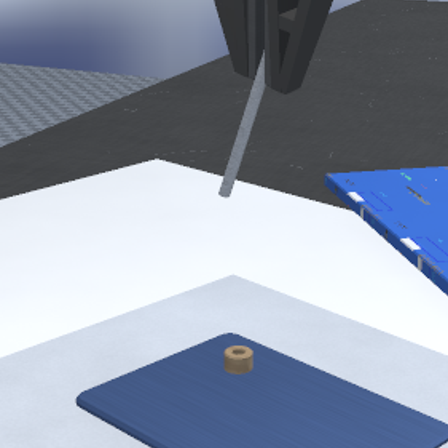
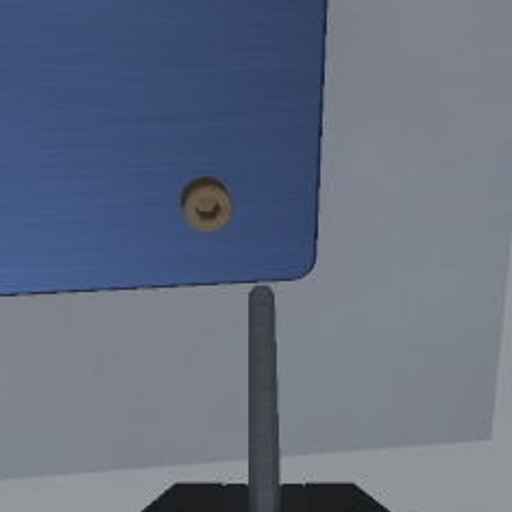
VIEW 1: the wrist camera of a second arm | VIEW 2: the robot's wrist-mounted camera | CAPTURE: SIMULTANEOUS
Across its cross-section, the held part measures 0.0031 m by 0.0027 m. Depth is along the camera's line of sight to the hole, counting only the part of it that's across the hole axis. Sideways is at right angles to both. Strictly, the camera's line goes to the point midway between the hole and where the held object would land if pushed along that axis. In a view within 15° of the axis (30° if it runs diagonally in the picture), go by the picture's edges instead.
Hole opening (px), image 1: [238, 351]
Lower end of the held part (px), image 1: [223, 195]
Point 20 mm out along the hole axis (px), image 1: [238, 280]
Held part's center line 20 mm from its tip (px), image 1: [248, 119]
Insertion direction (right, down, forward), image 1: [-0.03, 0.95, 0.30]
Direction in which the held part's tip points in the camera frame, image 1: [-0.32, 0.92, 0.21]
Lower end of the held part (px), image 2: [261, 293]
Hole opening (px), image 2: [208, 209]
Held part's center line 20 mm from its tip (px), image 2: [263, 415]
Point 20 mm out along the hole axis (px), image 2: [229, 259]
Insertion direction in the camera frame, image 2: [-0.18, -0.32, 0.93]
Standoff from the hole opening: 43.9 mm
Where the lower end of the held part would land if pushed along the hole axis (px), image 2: [207, 175]
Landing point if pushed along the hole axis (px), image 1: [223, 358]
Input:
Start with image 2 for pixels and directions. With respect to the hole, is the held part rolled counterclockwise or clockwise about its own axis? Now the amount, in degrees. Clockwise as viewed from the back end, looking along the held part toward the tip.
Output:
Unclear from this view: somewhere between 2 deg clockwise and 26 deg counterclockwise. A closer look or another angle would help.
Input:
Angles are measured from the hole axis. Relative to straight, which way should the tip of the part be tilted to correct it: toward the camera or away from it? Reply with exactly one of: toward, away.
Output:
away
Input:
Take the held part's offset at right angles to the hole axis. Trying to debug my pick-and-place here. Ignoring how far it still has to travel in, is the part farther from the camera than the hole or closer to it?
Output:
Closer
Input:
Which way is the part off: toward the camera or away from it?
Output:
Toward the camera, 5.2 mm.
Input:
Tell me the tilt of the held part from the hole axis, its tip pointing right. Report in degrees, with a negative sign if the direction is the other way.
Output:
+14
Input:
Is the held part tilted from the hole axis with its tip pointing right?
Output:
Yes
